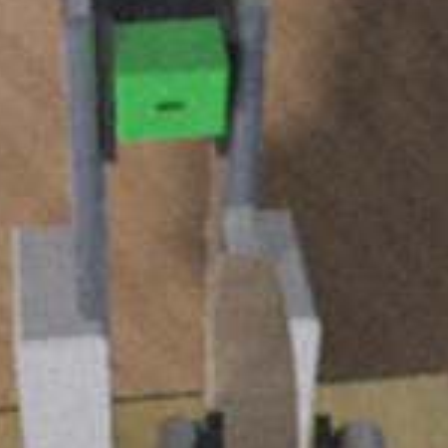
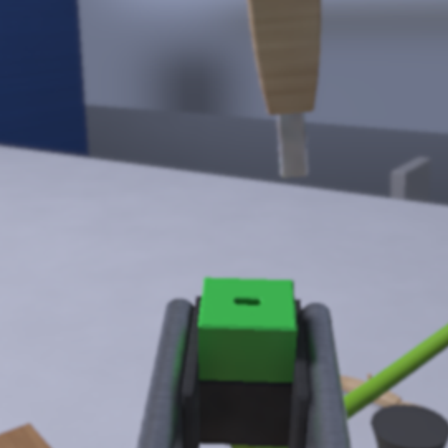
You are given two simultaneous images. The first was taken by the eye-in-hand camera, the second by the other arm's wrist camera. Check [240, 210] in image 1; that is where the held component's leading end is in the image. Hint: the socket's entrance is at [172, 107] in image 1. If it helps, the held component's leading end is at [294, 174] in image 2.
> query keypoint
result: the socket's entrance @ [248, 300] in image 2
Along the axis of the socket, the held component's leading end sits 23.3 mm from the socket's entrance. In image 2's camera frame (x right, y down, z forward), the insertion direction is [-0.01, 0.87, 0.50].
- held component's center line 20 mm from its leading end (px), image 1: [247, 318]
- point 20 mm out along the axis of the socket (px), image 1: [188, 207]
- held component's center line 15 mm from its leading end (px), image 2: [288, 82]
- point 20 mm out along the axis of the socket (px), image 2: [250, 200]
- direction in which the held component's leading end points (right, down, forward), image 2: [0.09, 0.91, 0.40]
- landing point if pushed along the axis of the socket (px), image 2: [287, 293]
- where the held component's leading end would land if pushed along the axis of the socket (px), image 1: [218, 92]

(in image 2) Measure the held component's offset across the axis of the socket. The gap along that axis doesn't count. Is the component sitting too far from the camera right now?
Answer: Yes

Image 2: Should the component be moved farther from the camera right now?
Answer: No

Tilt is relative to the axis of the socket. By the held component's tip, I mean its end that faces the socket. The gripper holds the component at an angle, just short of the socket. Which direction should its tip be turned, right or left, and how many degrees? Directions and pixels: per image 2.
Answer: Left, 6.3 degrees

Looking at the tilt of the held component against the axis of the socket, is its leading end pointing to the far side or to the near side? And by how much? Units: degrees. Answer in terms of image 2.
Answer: near side, 5.7°

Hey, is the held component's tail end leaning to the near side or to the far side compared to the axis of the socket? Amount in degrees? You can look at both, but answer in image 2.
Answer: far side, 5.7°

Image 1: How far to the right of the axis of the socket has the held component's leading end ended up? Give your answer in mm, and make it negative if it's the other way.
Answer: +7

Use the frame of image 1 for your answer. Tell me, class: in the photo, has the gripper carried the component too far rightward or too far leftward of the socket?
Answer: It has carried it too far rightward.
